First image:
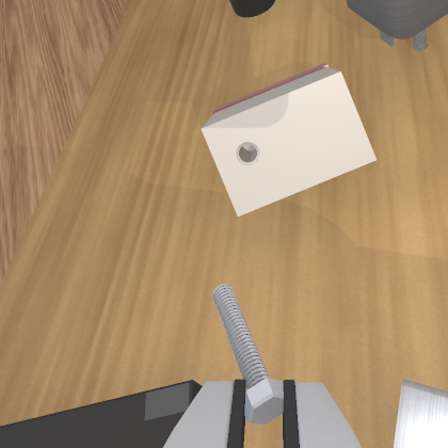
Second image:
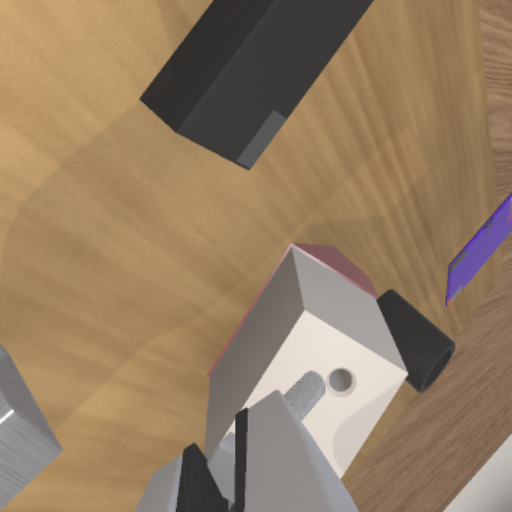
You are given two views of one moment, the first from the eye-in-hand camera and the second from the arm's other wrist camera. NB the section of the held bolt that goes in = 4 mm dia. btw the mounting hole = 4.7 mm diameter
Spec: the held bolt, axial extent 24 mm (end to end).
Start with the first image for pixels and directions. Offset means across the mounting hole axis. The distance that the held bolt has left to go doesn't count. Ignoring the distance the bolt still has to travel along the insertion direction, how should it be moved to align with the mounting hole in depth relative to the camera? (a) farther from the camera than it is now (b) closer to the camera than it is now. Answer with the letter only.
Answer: b

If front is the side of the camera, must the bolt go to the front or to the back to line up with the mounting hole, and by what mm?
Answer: To the front, 20.7 mm.

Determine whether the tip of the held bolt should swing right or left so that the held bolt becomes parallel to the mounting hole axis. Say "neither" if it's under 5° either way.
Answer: Right

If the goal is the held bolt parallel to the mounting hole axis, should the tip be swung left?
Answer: No

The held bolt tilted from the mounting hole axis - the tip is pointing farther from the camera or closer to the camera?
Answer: Closer
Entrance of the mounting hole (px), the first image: (247, 153)
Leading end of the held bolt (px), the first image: (221, 291)
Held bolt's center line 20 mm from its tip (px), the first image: (259, 386)
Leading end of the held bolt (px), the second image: (314, 384)
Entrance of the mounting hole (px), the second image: (341, 382)
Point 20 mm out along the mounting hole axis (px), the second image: (359, 453)
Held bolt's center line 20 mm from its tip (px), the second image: (246, 457)
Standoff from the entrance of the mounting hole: 30.7 mm
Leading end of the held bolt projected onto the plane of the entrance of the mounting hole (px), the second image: (296, 290)
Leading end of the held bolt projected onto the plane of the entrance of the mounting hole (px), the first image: (233, 232)

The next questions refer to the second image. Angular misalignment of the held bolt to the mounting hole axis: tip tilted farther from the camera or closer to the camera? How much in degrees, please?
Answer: Farther, 12°

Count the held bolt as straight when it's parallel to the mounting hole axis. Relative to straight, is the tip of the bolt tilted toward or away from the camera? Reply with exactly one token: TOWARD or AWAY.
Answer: AWAY

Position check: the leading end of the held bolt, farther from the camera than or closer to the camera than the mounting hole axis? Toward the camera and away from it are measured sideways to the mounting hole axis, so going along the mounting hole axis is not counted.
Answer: Closer

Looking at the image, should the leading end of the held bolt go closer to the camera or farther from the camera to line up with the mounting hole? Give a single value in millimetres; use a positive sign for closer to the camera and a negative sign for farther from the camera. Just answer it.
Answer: -20.2
